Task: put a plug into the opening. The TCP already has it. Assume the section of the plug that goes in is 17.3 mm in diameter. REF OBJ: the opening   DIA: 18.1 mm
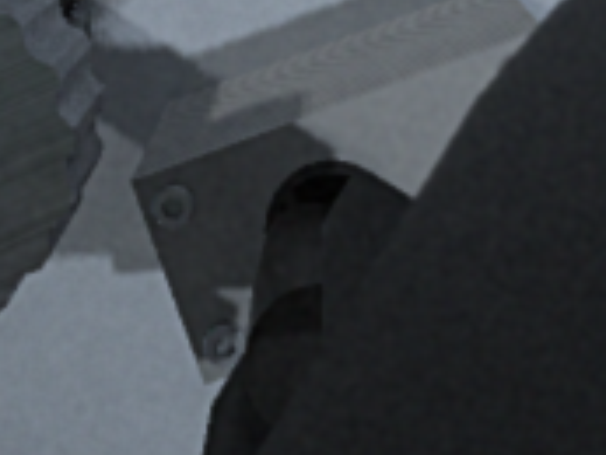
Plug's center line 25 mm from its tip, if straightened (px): (307,351)
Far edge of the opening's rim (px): (331,288)
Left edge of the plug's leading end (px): (263,252)
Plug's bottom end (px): (310,251)

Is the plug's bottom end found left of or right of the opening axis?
Left

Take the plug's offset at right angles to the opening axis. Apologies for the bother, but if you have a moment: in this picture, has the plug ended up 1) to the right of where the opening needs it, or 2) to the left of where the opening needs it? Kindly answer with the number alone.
2
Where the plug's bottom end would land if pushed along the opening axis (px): (311,241)
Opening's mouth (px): (332,230)

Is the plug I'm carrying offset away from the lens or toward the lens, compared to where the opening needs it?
It's offset away from the lens.

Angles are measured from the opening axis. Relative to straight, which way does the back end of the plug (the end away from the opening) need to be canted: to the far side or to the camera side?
Far side

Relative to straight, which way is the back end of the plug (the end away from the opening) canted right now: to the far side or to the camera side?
Camera side
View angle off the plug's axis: 23 deg
